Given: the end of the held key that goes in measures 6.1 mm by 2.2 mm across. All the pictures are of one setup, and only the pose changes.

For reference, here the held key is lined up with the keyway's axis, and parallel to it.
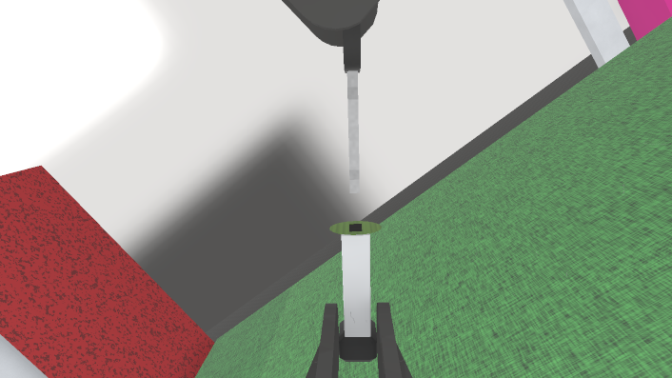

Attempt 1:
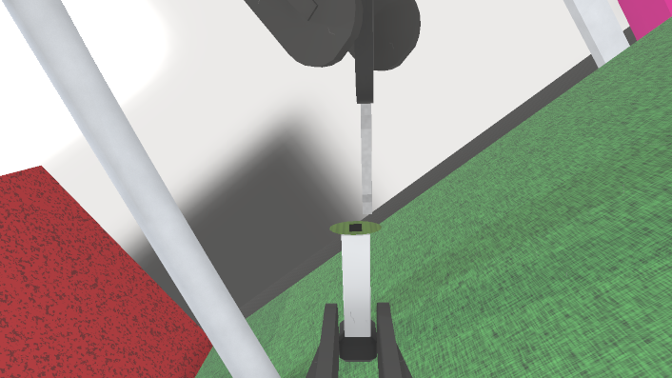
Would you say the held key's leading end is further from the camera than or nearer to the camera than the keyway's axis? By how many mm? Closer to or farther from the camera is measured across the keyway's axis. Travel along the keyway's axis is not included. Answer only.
1.7 mm further
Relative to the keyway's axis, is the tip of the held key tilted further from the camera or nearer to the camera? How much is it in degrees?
8 deg further
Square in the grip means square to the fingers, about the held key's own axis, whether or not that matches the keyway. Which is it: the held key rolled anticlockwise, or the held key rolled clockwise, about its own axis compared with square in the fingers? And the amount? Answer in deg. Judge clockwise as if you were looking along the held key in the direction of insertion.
28 deg anticlockwise
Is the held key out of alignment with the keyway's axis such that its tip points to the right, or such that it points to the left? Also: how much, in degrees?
0 deg
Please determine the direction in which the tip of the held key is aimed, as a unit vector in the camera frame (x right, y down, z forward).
[0.05, 0.87, 0.49]
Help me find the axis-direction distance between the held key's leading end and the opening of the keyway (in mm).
3.0

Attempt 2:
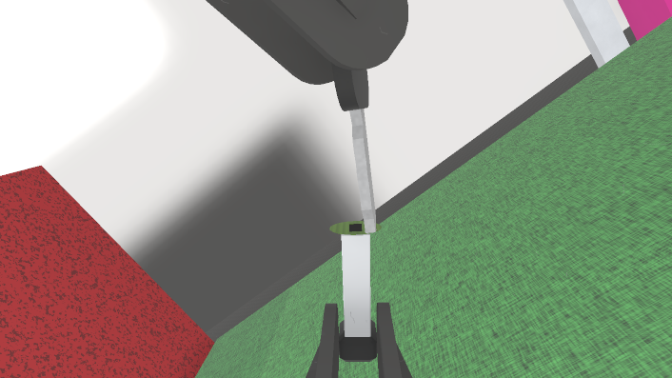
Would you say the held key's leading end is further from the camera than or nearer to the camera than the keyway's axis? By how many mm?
7.8 mm nearer
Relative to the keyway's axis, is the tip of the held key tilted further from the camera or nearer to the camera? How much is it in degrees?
1 deg nearer
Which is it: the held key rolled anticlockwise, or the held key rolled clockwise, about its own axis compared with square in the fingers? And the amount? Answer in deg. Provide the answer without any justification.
29 deg clockwise
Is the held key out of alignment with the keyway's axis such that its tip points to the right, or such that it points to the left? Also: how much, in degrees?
6 deg right
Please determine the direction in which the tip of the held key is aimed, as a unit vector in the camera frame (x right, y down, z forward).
[0.14, 0.93, 0.34]
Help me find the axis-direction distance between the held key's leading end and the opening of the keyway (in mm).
1.2

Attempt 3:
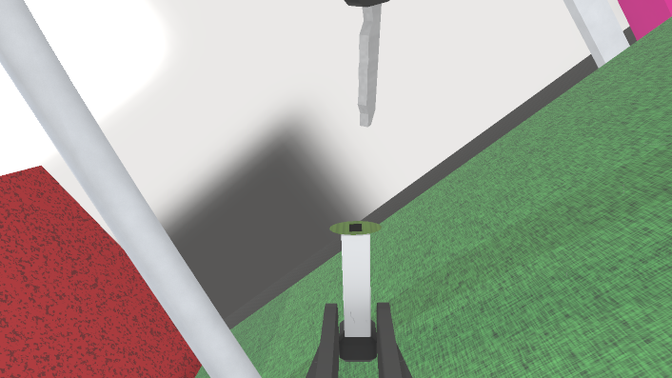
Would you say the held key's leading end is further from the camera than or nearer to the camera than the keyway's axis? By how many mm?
11.4 mm further
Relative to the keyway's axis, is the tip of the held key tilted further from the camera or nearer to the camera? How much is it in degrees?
15 deg further
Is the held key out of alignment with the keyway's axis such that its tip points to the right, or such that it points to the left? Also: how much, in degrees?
3 deg left
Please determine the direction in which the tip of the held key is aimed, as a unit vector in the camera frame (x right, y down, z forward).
[-0.01, 0.80, 0.60]
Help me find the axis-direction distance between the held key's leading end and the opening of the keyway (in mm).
22.1

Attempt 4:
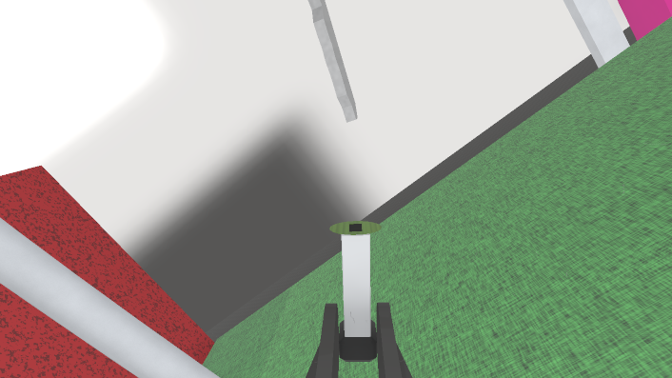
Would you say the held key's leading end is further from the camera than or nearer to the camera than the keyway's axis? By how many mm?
0.1 mm nearer
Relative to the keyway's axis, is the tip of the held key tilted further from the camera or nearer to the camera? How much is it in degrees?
3 deg further
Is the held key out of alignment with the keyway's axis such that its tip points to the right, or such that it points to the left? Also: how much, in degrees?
16 deg right
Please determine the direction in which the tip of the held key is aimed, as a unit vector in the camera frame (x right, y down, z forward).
[0.32, 0.87, 0.38]
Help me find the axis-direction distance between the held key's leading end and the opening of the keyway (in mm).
23.8
